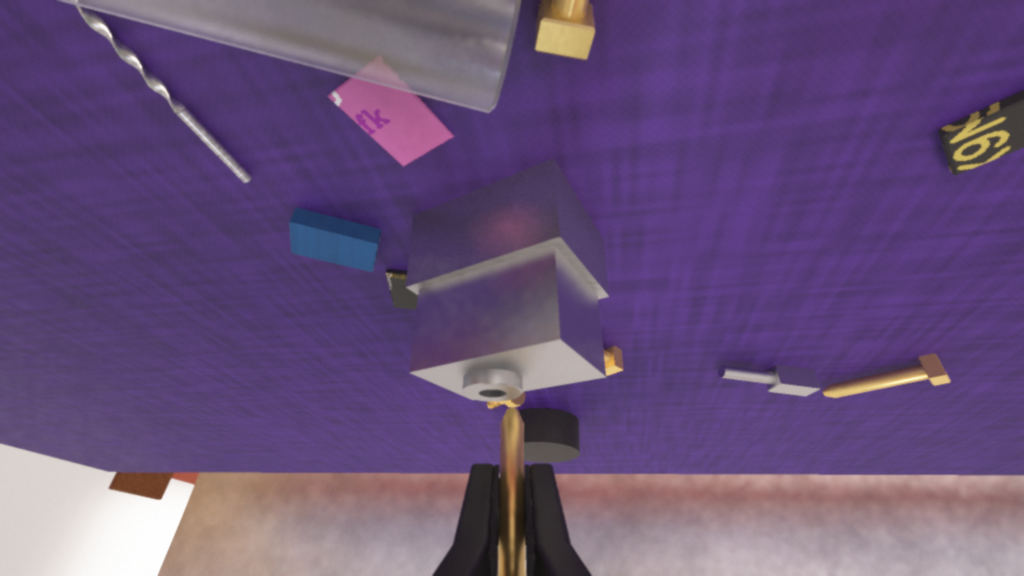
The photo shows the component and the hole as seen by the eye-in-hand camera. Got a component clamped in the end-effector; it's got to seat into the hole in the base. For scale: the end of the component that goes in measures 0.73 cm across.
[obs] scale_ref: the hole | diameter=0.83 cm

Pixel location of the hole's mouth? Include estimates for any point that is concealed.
(492,393)
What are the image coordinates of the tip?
(512,409)
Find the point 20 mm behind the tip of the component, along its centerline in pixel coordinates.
(512,476)
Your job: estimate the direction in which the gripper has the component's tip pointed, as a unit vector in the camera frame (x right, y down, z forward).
[0.00, -0.87, 0.50]
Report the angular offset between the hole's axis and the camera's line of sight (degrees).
73°
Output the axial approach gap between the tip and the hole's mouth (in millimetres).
1.4 mm
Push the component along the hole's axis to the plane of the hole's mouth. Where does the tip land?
(512,405)
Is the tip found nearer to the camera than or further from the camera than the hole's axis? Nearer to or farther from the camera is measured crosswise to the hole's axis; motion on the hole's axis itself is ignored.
Further
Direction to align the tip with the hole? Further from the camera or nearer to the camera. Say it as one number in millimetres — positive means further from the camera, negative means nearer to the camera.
-12.5
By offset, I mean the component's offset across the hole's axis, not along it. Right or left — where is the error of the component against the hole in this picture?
Right
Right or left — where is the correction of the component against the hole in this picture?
Left
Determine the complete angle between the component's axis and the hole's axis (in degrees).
0°
